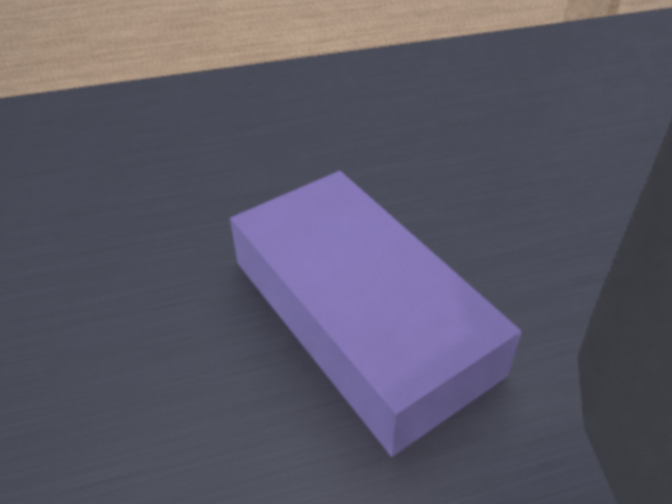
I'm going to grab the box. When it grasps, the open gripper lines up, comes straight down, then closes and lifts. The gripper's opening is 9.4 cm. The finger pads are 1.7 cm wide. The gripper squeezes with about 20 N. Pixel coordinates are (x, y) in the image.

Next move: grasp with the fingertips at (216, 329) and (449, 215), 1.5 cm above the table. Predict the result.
It's held firmly, and lifts cleanly.
